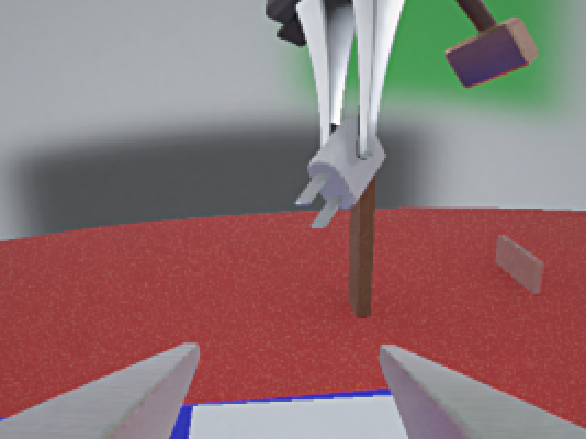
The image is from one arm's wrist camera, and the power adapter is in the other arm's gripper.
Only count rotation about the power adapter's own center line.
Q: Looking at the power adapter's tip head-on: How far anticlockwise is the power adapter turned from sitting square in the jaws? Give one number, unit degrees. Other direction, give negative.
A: -19
